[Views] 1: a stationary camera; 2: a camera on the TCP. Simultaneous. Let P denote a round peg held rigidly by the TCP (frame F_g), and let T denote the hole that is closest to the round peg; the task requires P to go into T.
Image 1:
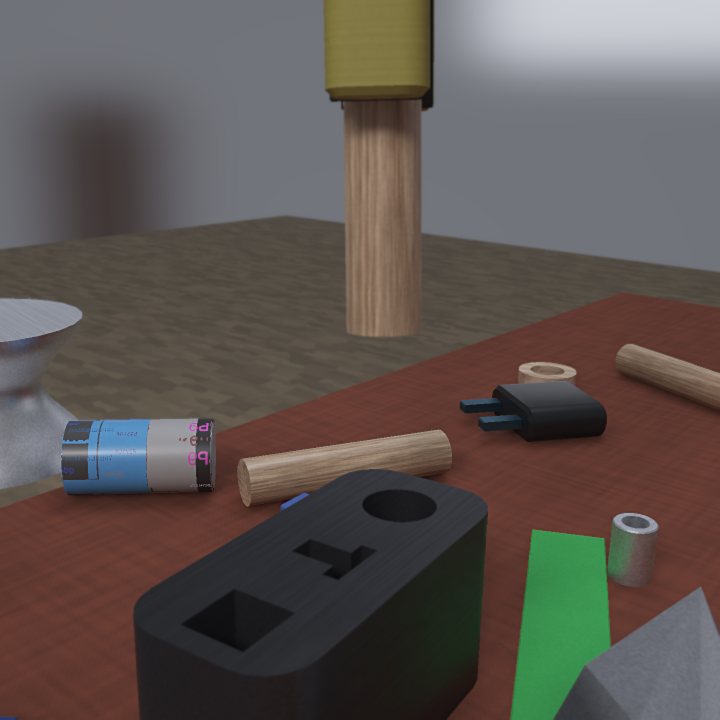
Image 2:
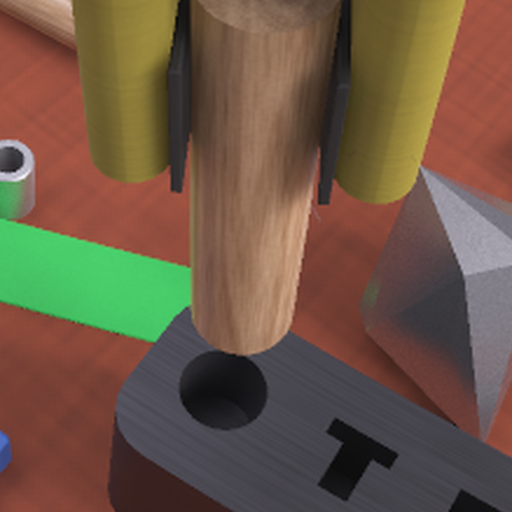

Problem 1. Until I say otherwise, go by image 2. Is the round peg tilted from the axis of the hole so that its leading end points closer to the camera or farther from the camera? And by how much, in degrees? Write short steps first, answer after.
Leading end at (242, 308)
50 mm back along its center line: (256, 125)
If it were straight, that would be at (295, 117)
The difference has a component of 17.4 px closer to the camera
At about 6.15 px/mm, that's 17.4 / 6.15 = 2.8 mm
Its top leans asin(2.8 / 50) = 3° that way, so its leading end points farther from the camera
Answer: farther, 3°

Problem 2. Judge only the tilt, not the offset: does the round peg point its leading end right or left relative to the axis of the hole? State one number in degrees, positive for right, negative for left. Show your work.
Leading end at (242, 308)
50 mm back along its center line: (256, 125)
If it were straight, that would be at (295, 117)
The difference has a component of 35.5 px left
At about 8.0 px/mm, that's 35.5 / 8.0 = 4.4 mm
Its top leans asin(4.4 / 50) = 5° that way, so its leading end points right
Answer: 5

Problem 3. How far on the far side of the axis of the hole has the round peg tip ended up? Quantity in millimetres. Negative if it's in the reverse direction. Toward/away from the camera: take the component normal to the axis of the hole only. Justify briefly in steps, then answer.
Image 2: leading end at (242, 308), hole at (223, 389)
Image 1: leading end at (383, 330), hole at (399, 505)
Let g be the gap along the axis, d the offset away from image 2's camera, and s the offset to the right in image 2
s ≈ -0.8 mm
In image 2 it looks 13.4 mm out along the axis: 0.44 g + 0.9 d = 13.4
In image 1 it looks 37.8 mm out along the axis: 0.9 g - 0.09 d - 0.42 s = 37.8
Solving: g = 41.1 mm, d = -5.2 mm
Answer: -5.2

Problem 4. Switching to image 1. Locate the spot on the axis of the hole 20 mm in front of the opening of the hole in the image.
(402, 423)

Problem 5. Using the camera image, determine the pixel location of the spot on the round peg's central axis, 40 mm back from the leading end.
(382, 144)

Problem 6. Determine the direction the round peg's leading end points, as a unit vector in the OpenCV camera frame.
[0.01, 0.98, 0.18]

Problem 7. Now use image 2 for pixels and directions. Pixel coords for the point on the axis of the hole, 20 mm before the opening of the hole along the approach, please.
(237, 343)

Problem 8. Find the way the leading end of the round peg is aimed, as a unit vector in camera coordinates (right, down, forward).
[-0.03, 0.62, 0.79]

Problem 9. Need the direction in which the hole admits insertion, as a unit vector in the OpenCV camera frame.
[-0.13, 0.64, 0.76]

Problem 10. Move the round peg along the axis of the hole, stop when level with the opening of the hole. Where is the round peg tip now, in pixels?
(213, 410)

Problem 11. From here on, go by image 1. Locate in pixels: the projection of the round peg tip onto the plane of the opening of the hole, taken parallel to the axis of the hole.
(379, 500)

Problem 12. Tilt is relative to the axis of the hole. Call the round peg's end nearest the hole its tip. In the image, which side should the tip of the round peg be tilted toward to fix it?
Left

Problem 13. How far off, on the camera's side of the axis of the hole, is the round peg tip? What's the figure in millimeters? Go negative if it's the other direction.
-1.9
